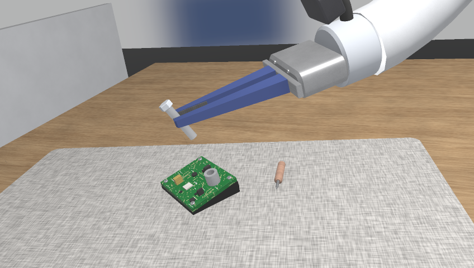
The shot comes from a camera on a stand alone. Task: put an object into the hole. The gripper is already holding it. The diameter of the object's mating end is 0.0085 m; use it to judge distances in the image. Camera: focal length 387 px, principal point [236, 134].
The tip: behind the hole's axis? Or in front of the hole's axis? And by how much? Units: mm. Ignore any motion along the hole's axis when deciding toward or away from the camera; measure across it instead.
Behind, 1 mm

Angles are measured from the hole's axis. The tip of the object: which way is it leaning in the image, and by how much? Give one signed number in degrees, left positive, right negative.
-20°

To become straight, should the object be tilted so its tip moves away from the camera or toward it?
It should be tilted so its tip moves away from the camera.

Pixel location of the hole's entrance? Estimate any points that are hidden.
[210, 172]

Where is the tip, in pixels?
[193, 137]

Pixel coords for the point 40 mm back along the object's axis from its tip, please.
[168, 109]

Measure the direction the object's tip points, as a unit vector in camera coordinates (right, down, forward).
[0.59, 0.71, 0.39]

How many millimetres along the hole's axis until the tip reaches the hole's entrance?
48 mm

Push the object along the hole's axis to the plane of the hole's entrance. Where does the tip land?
[207, 172]

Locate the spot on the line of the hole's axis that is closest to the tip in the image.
[197, 136]
